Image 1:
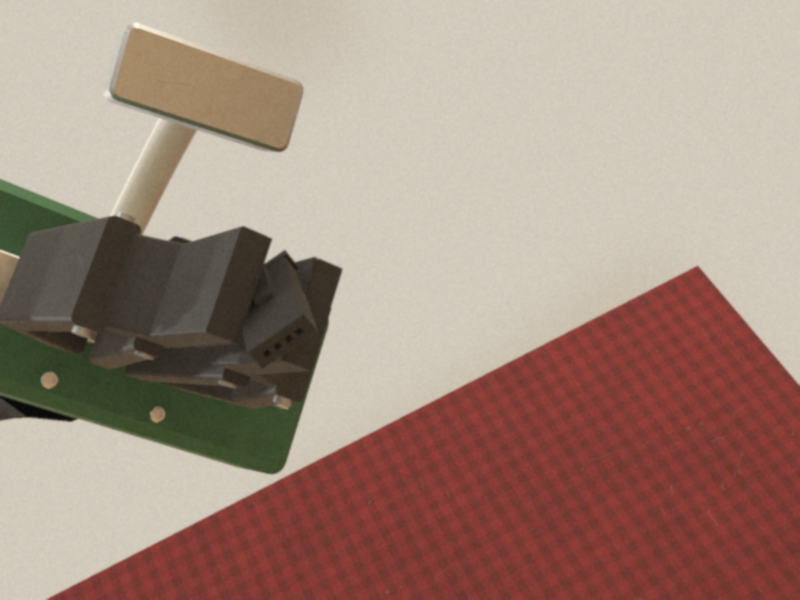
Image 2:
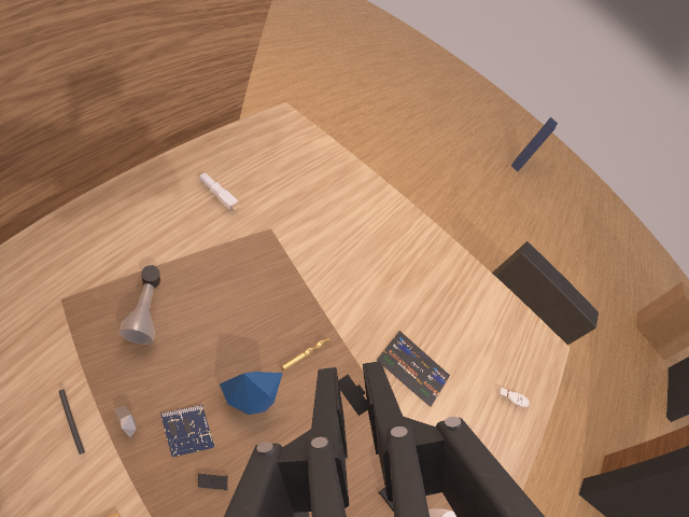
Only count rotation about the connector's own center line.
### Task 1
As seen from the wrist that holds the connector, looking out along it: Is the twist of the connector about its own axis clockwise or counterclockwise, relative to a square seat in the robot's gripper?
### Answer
Counterclockwise
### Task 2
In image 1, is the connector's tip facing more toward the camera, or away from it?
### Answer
Toward
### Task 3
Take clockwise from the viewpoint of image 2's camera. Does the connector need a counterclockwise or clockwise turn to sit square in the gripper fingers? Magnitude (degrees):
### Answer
Clockwise, 27°
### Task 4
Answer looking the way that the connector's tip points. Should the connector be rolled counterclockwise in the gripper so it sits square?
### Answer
No
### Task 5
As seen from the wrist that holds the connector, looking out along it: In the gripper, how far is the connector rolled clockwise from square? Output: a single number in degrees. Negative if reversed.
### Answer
-27
